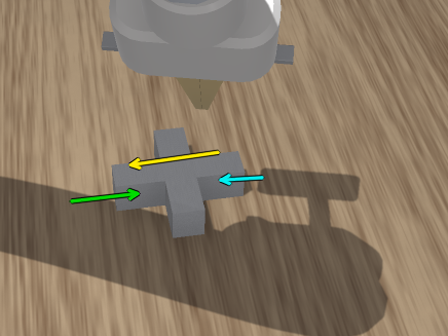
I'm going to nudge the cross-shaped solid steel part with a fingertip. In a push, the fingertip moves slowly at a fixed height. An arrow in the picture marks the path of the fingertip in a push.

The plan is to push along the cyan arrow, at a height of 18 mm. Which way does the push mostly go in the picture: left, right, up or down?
left

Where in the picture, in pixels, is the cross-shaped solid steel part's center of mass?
(178, 180)

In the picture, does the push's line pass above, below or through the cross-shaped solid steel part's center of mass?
Through it

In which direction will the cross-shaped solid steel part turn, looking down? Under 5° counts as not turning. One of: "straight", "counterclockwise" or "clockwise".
straight
